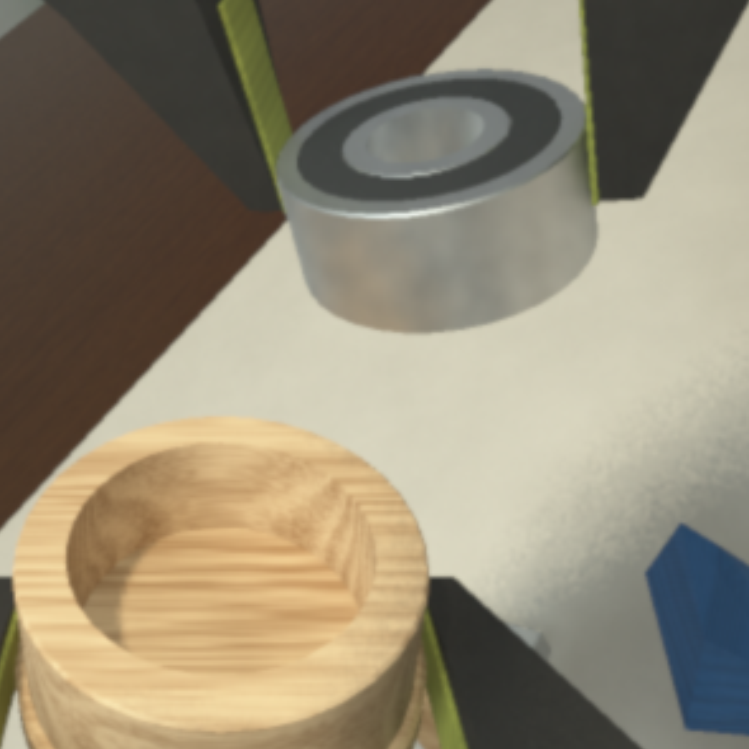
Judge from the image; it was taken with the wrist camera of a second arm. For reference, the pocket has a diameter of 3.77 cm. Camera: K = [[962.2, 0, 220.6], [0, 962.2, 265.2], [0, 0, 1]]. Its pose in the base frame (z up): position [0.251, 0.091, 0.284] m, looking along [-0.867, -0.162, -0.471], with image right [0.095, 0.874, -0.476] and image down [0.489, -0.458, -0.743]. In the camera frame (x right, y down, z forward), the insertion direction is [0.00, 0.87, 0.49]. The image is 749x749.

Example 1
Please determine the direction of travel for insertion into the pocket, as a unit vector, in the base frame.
[0.00, -0.48, -0.88]
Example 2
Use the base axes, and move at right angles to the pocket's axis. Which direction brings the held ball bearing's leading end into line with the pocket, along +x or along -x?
+x
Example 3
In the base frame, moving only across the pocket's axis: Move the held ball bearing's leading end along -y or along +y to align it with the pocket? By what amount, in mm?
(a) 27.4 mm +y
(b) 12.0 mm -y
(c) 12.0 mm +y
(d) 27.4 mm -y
d
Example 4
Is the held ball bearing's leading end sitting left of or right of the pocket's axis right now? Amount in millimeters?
25.1 mm right
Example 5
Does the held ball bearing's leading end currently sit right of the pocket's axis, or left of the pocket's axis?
Right
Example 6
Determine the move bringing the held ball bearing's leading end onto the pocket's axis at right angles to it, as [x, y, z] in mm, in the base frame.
[21.8, -27.4, 14.9]
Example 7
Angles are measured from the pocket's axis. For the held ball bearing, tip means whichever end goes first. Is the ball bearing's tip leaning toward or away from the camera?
It's leaning away from the camera.
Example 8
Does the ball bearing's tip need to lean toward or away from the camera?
It needs to lean toward the camera.
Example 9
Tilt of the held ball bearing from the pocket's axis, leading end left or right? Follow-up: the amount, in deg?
15 deg right
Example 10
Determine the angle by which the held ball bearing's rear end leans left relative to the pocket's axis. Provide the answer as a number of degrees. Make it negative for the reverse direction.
15
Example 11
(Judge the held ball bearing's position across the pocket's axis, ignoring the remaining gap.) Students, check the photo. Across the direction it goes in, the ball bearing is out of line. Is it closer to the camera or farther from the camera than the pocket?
Farther
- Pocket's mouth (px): (221, 542)
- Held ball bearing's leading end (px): (444, 244)
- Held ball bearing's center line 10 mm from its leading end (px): (432, 177)
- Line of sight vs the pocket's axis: 45 deg
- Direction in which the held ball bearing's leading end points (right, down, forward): [0.27, 0.82, 0.50]
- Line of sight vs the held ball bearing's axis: 58 deg
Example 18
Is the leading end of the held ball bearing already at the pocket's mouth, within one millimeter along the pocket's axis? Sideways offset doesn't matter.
No
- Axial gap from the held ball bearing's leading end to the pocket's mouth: 28.2 mm
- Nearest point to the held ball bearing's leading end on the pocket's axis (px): (221, 352)
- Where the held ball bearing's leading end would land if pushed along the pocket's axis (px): (421, 416)
